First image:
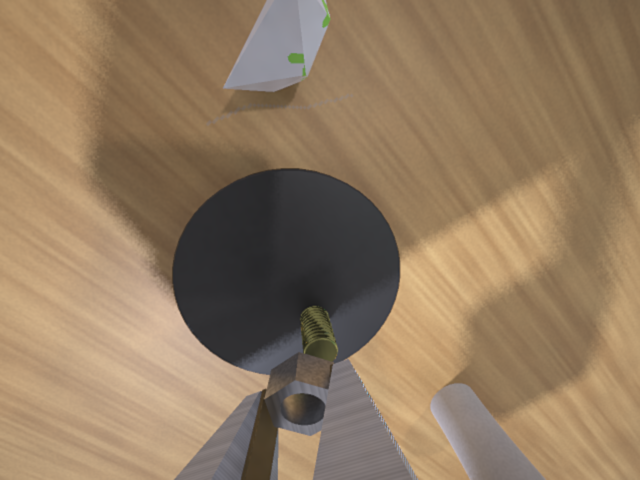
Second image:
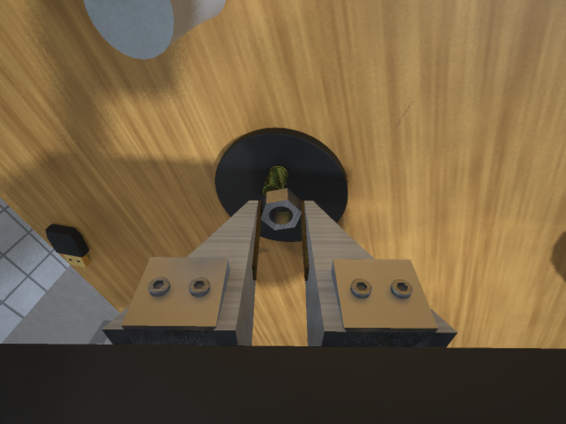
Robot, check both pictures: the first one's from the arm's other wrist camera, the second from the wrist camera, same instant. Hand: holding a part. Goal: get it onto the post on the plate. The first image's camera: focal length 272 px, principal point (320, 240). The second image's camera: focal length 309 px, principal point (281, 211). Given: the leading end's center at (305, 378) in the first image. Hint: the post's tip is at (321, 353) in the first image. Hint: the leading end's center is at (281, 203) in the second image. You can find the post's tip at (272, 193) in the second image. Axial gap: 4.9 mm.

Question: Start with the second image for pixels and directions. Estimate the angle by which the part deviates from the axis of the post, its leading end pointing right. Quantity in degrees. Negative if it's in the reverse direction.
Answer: -9.0
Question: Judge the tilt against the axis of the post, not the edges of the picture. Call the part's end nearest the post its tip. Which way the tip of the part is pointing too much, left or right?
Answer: It points too much to the left.
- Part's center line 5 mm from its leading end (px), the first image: (304, 400)
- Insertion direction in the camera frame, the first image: [-0.13, -0.30, 0.94]
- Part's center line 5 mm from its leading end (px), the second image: (281, 212)
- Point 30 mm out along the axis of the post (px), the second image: (253, 252)
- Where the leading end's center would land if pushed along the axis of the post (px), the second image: (283, 195)
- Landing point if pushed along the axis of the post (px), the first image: (304, 361)
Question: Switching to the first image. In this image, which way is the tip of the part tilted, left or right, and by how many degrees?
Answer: Right, 8.7 degrees
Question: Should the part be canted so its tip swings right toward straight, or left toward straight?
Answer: Left
